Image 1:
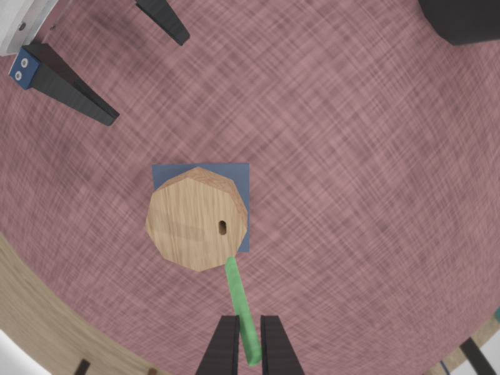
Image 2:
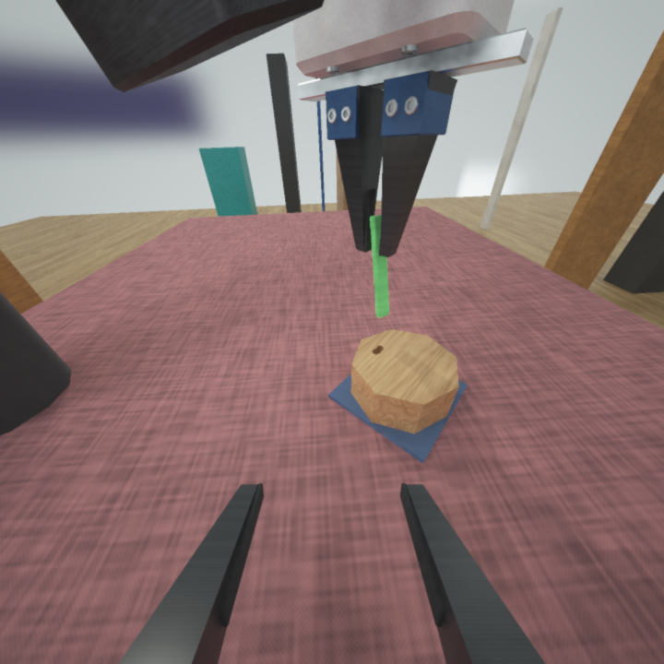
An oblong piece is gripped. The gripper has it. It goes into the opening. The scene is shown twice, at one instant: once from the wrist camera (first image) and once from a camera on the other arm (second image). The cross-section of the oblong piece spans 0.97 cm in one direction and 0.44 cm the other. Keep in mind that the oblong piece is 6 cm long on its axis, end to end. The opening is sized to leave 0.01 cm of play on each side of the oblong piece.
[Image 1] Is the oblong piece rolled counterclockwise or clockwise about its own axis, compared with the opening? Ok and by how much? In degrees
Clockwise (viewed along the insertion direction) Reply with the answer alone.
clockwise, 17°
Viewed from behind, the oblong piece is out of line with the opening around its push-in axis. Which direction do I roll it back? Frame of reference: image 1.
Counterclockwise
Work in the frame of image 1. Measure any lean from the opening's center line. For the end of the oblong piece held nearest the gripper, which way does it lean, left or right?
right
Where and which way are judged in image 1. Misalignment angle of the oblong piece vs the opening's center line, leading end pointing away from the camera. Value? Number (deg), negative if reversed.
-3
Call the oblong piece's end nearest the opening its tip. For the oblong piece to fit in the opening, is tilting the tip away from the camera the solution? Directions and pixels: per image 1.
Yes
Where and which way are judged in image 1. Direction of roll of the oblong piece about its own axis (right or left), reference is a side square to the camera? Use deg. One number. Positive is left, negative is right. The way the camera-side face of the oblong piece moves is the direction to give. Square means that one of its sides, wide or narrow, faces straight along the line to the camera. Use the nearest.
-24
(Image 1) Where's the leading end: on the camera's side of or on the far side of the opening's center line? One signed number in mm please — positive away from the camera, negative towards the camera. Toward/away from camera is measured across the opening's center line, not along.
9.9
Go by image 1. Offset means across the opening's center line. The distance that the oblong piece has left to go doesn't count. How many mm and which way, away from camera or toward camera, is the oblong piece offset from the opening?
9.9 mm away from the camera.
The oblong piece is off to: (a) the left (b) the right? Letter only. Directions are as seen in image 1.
b
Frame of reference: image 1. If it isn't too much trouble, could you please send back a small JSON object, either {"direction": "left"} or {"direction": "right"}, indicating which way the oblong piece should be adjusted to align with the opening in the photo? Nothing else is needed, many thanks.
{"direction": "left"}
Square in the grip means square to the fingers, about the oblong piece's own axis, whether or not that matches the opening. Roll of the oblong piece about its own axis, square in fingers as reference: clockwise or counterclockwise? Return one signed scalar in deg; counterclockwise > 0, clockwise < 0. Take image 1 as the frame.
-17
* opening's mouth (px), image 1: (222, 228)
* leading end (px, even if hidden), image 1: (229, 262)
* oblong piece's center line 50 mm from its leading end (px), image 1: (250, 341)
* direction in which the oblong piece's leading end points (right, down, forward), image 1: [-0.22, -0.40, 0.89]
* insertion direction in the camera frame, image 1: [0.00, -0.31, 0.95]
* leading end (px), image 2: (382, 315)
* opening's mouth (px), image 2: (378, 349)
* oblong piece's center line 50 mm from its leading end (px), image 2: (378, 233)
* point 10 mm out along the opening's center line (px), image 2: (379, 337)
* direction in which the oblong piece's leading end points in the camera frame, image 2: [0.13, 0.91, 0.40]
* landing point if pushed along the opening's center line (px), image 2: (380, 338)
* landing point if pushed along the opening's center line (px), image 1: (232, 244)
